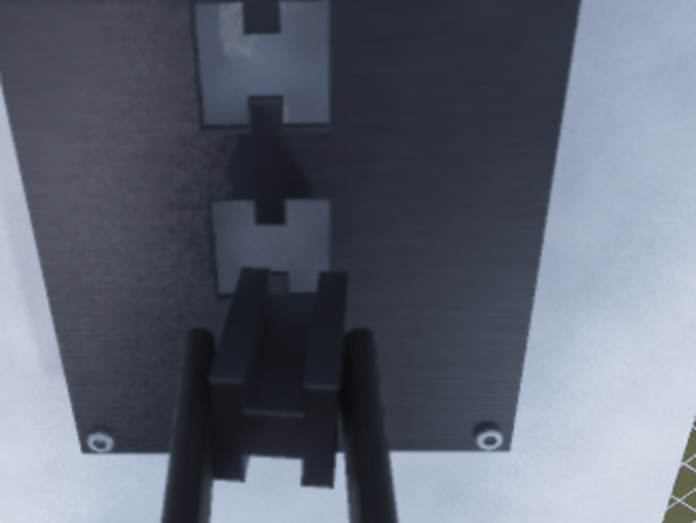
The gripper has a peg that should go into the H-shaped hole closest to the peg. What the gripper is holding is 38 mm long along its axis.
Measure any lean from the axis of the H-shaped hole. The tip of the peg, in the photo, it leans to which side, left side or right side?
right
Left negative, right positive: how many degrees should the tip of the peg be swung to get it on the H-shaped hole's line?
-5°
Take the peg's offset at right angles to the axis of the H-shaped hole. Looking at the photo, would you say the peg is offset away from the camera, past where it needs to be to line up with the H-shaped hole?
Yes
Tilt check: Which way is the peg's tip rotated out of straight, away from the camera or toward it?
The tip is rotated 6° away from the camera.
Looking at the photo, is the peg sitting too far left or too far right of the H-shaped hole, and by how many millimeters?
Too far right, 5 mm
